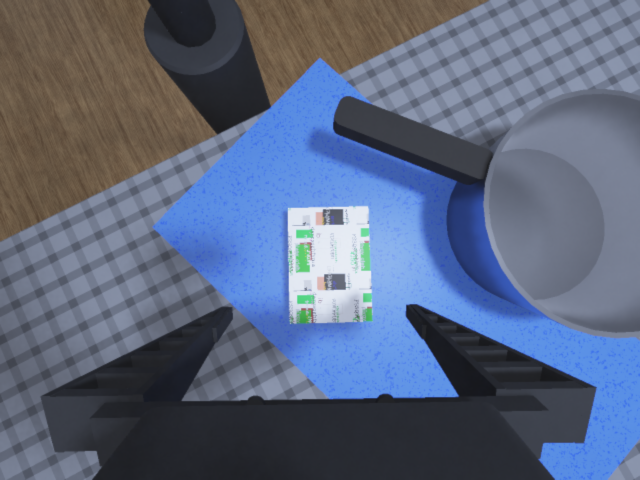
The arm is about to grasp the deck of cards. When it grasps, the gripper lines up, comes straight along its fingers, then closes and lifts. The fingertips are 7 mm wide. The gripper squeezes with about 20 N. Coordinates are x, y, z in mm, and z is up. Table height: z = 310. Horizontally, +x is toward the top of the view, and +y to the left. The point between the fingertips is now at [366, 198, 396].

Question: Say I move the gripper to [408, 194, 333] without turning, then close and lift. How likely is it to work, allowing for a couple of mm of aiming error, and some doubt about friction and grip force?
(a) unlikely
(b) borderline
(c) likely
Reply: a

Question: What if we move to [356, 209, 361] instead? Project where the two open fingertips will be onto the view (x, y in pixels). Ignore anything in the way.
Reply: [234, 316] and [373, 314]

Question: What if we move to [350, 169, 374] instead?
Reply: [290, 330] and [440, 327]

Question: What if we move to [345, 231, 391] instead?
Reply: [176, 347] and [345, 345]

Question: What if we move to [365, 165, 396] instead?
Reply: [292, 313] and [464, 311]

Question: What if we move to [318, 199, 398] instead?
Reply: [228, 405] and [408, 402]

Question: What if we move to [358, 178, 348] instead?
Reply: [281, 309] and [409, 307]

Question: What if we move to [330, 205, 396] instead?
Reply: [217, 379] and [393, 376]

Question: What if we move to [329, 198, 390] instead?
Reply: [235, 376] and [403, 374]
